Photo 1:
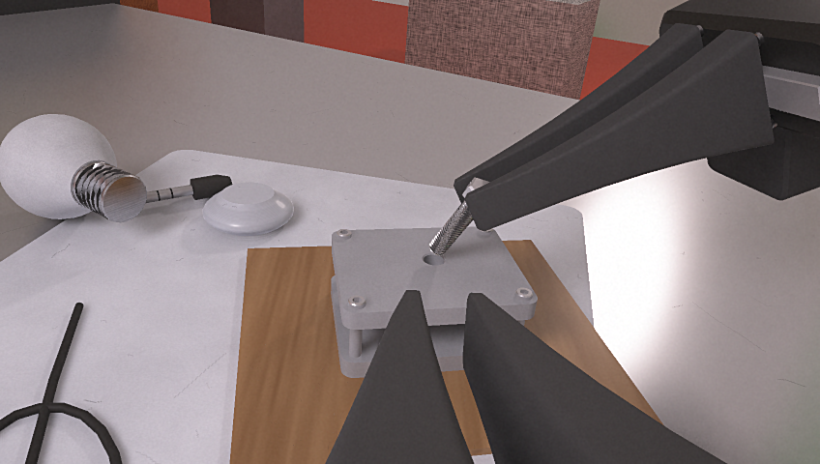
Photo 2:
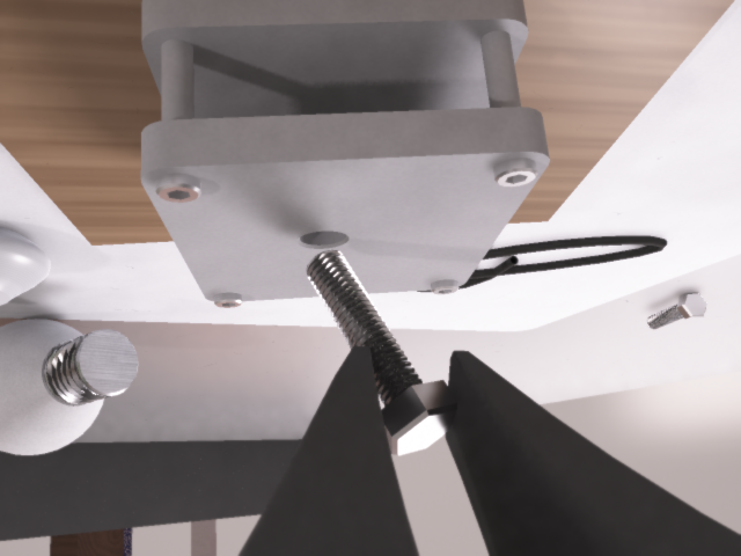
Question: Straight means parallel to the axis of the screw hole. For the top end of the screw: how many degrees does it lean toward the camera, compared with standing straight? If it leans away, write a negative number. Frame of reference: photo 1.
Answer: +17.2°
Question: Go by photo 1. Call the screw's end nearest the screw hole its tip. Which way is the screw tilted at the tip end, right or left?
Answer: Left
